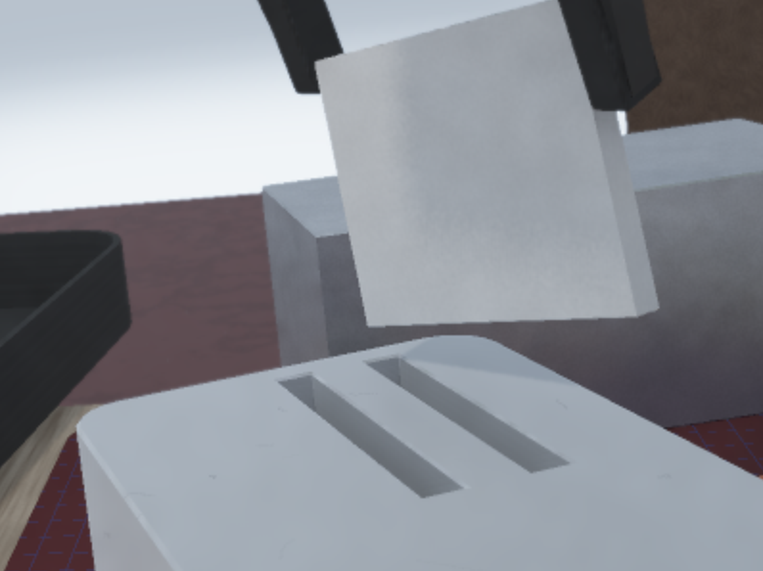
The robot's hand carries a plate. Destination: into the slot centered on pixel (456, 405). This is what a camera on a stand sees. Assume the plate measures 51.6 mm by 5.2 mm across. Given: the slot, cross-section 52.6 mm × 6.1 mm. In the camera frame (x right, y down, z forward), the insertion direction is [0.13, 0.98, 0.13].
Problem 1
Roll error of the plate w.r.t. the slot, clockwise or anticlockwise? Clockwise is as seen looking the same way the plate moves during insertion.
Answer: anticlockwise
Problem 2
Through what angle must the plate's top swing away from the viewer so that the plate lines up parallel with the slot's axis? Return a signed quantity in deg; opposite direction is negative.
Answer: -10
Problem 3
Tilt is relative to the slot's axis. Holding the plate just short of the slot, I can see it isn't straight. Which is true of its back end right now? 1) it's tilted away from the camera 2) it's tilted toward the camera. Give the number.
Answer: 1
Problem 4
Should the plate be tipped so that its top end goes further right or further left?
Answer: right
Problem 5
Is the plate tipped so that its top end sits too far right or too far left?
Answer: left
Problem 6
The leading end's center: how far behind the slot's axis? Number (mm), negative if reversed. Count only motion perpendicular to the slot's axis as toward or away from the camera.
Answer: 4
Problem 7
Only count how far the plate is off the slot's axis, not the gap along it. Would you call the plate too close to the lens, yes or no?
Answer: No
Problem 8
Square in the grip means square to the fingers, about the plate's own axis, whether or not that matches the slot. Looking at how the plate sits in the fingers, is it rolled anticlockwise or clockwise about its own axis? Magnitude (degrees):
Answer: anticlockwise, 1 degree
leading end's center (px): (500, 319)
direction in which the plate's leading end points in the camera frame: [0.19, 0.98, -0.07]
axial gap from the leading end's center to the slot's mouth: 12 mm
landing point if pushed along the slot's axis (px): (507, 394)
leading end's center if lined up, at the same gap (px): (449, 330)
